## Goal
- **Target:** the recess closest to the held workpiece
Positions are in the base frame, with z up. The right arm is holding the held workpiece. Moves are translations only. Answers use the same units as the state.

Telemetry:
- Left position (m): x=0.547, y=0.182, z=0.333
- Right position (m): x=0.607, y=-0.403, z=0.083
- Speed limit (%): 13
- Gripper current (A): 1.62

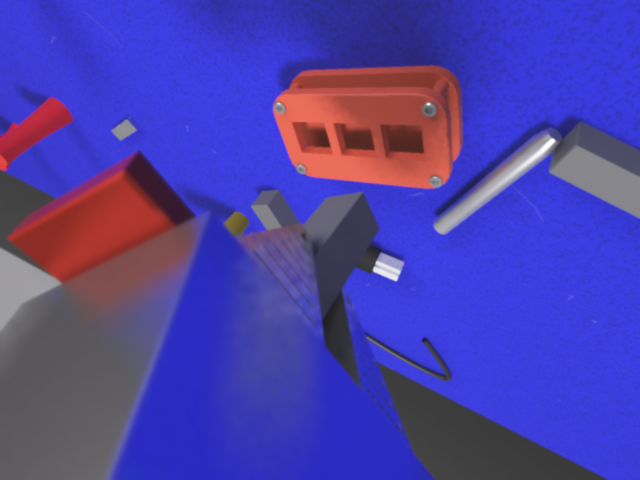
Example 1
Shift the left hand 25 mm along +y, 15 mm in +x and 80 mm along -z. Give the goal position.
x=0.562, y=0.207, z=0.253
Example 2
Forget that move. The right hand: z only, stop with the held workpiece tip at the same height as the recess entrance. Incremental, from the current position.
x=0.000, y=0.000, z=-0.046
